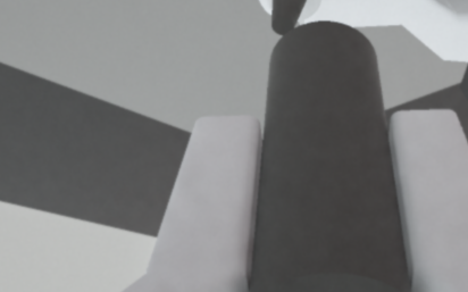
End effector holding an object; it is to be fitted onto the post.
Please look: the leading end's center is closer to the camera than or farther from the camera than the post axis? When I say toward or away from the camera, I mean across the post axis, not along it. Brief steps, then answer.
Leading end at (323, 66), post at (282, 26)
Gap along the axis ≈ 6.2 mm
Pushed straight on, it lands at (326, 42)
Its miss has a component of 8.3 px farther from the camera
Scale that way ≈ 4.78 px/mm
Offset = 8.3 / 4.78 = 1.7 mm
So: Farther
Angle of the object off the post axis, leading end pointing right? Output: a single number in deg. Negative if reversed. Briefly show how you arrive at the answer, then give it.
Leading end at (323, 66)
30 mm back along its center line: (327, 207)
If it were straight, that would be at (303, 216)
The difference has a component of 21.3 px right
At about 7.89 px/mm, that's 21.3 / 7.89 = 2.7 mm
Its back end leans asin(2.7 / 30) = 5° that way, so its leading end points left
So: -5
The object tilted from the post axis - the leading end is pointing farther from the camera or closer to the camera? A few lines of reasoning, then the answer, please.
If it were straight, the object would be seen about 40° from end-on
It's seen about 36° from end-on
Its back end leans 40 - 36 = 4° closer to the camera, so its leading end points farther from the camera
So: Farther
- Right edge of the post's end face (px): (294, 28)
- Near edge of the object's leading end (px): (332, 19)
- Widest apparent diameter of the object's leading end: 108 px
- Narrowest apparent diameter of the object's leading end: 88 px
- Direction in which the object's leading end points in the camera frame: [0.01, -0.68, 0.73]
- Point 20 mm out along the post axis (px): (264, 109)
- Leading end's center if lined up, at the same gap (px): (277, 49)
